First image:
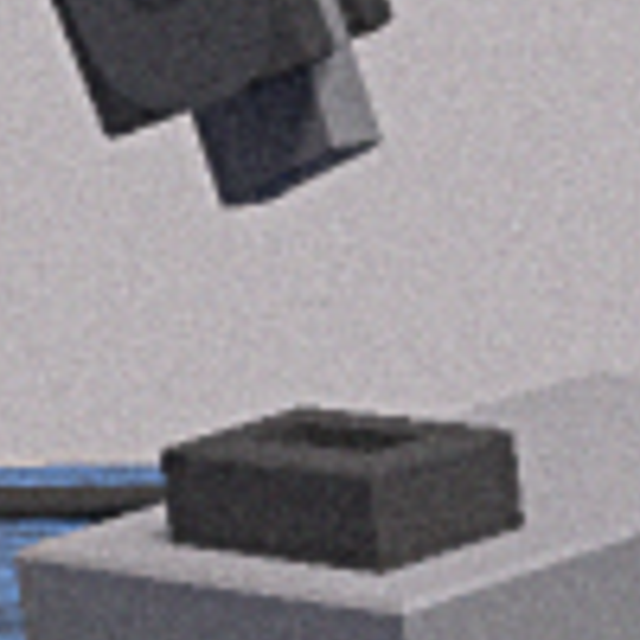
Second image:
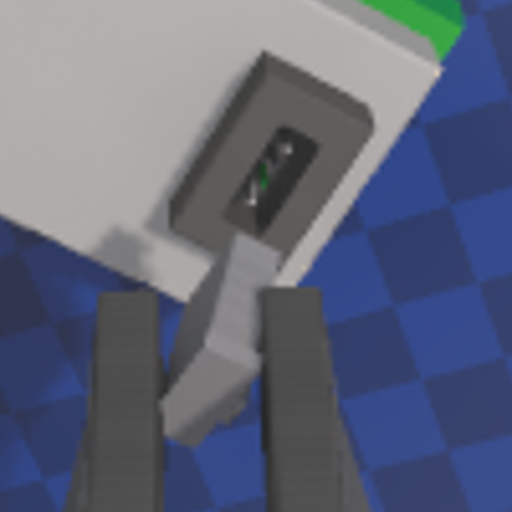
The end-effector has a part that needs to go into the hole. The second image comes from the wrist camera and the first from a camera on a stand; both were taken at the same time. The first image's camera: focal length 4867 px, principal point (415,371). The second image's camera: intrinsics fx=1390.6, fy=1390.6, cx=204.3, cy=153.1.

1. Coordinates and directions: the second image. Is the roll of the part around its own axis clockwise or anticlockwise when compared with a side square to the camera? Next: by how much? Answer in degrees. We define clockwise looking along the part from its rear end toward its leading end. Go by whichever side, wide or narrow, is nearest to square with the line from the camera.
Clockwise, 15 degrees

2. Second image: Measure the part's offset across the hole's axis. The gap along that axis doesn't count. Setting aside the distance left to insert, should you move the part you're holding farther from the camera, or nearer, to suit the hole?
Nearer

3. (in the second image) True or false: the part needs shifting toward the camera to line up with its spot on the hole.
True

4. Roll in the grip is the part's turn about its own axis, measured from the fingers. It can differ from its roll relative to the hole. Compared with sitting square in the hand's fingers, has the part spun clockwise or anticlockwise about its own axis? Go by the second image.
Clockwise

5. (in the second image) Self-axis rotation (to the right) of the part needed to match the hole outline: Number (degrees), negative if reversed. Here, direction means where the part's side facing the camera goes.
4

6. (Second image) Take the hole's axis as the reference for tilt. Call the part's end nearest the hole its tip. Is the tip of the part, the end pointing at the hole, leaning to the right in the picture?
Yes

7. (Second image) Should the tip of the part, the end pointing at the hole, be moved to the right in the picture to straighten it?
No

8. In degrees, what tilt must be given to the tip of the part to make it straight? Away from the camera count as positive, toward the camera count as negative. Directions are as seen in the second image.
+16°

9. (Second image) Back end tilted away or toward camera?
away
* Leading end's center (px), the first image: (302,177)
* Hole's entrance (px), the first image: (334,437)
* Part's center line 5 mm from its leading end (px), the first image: (280,110)
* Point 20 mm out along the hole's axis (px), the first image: (301,156)
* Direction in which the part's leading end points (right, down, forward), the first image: [0.32, 0.94, -0.11]
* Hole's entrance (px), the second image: (270,182)
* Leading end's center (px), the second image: (232,277)
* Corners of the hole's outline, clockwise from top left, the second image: (280,122), (323,144), (261,239), (219,218)
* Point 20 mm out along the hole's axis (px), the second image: (282,273)
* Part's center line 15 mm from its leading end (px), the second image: (200,396)
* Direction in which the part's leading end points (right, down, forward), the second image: [0.21, -0.66, 0.72]
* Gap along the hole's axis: 17.8 mm
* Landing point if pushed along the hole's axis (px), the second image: (227,196)
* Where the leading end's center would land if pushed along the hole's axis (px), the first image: (331,422)
